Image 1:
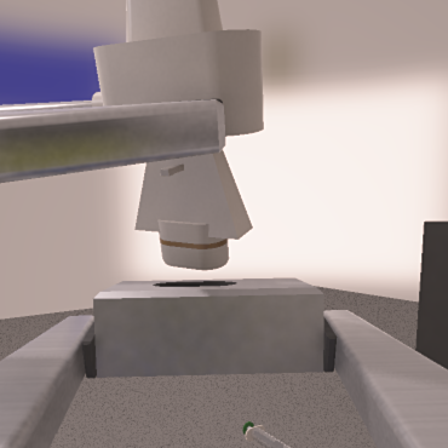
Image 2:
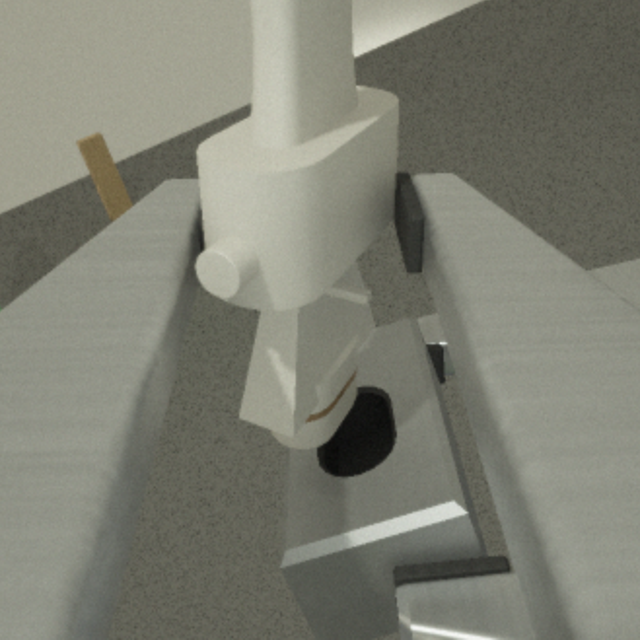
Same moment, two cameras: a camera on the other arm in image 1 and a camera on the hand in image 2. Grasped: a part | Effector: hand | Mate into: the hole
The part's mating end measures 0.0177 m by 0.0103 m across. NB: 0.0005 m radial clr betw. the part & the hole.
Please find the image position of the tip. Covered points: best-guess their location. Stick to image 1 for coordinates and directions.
(195, 261)

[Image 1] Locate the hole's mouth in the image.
(195, 283)

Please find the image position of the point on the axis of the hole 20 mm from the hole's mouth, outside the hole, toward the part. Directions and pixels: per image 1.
(193, 199)

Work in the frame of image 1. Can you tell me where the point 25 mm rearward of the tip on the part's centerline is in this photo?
(185, 158)

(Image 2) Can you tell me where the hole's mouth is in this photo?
(355, 428)

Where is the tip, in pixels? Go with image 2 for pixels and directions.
(314, 411)

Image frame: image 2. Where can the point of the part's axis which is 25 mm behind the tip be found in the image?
(311, 274)

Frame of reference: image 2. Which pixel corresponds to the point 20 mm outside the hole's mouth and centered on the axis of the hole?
(312, 325)

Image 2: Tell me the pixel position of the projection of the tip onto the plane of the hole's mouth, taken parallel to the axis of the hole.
(325, 436)

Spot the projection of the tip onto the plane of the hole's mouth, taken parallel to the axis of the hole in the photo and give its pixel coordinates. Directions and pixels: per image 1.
(196, 281)

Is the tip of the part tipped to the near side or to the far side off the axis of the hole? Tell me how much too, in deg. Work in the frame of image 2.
far side, 8°

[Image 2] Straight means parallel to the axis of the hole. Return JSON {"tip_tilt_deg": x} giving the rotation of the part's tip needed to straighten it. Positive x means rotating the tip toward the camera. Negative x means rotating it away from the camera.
{"tip_tilt_deg": 8}

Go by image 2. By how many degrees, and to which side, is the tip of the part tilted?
18° to the left

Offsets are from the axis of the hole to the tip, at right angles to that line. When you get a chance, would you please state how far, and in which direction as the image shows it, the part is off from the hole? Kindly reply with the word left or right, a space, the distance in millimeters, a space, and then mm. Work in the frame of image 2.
left 5 mm

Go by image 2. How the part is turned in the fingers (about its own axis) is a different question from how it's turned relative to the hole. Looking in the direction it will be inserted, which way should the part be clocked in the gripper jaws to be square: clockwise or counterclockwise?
Counterclockwise

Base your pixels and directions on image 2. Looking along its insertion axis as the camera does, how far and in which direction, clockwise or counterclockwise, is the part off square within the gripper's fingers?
It's 28° clockwise off square in the fingers.

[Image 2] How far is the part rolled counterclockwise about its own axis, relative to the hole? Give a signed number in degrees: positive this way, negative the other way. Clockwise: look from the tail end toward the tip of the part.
-28

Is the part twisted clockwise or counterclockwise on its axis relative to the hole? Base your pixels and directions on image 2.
clockwise

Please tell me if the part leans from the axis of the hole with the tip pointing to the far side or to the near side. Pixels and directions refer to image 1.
far side

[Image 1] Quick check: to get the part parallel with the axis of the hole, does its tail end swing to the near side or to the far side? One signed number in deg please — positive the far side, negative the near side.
19
